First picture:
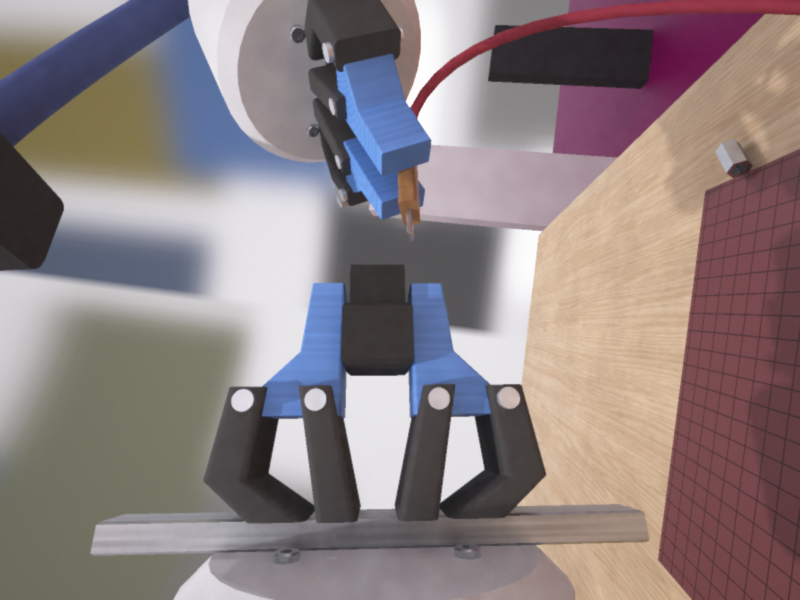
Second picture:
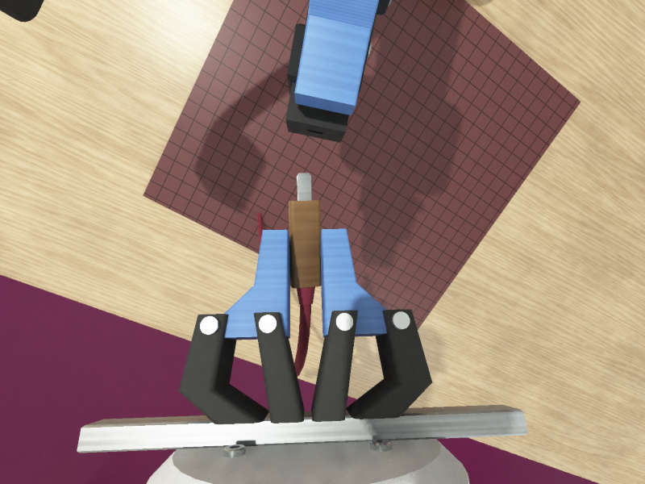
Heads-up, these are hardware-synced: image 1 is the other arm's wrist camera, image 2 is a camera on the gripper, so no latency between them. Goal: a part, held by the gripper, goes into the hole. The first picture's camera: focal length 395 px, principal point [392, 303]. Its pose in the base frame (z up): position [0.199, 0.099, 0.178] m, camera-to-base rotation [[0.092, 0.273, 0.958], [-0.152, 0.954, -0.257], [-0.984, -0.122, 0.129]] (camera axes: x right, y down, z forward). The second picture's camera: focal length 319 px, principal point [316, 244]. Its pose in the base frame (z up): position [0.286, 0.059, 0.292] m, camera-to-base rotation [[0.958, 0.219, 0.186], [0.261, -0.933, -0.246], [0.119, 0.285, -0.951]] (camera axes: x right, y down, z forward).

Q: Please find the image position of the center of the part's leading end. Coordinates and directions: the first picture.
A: [410, 237]
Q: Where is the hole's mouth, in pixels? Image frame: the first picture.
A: [377, 277]
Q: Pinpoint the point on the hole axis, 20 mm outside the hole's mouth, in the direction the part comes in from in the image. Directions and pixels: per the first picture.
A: [377, 210]
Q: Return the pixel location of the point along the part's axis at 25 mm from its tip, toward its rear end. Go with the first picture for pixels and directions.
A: [408, 172]
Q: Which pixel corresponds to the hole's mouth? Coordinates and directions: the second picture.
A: [315, 131]
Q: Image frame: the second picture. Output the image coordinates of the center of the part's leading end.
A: [303, 173]
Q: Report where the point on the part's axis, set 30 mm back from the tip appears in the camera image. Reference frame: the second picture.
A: [305, 266]
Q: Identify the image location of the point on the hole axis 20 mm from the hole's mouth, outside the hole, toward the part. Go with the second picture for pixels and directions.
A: [302, 201]
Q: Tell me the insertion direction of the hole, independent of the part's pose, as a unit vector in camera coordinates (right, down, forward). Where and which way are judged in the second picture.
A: [0.19, -0.98, -0.09]
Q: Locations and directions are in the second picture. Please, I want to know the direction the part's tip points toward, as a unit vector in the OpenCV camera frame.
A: [-0.01, -0.99, -0.11]
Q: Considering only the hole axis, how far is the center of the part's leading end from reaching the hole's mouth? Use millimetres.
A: 11 mm
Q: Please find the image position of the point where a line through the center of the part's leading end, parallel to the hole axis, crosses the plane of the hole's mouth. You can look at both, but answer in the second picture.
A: [310, 138]
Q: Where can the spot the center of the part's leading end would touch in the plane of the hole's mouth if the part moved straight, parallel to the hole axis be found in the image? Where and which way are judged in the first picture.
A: [411, 275]
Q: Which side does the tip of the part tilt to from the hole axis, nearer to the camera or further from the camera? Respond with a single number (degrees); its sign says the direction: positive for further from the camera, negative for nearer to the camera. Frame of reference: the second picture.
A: -1
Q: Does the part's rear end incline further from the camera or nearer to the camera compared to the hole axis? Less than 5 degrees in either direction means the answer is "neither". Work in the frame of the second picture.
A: neither
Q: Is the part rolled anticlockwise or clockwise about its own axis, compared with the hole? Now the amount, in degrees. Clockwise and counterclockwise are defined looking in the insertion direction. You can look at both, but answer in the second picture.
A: Clockwise, 13 degrees
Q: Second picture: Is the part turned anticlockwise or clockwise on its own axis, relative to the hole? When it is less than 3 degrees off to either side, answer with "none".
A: Clockwise
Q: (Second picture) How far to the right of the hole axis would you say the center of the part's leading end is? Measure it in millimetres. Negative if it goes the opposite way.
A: -1
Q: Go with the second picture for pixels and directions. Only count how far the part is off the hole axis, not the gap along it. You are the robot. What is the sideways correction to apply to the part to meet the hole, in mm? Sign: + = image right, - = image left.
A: +1 mm
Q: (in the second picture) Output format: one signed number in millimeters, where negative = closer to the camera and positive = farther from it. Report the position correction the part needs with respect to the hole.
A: -9
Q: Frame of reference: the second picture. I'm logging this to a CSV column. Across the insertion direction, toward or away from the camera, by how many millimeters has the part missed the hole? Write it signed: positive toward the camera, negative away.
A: -9
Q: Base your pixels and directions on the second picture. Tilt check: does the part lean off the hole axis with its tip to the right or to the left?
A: Left
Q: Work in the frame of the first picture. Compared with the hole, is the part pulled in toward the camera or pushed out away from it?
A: Pulled in
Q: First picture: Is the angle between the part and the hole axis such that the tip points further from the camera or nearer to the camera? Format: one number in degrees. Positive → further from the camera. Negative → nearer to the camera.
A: -12
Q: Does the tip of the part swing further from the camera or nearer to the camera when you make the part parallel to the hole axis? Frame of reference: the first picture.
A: Further
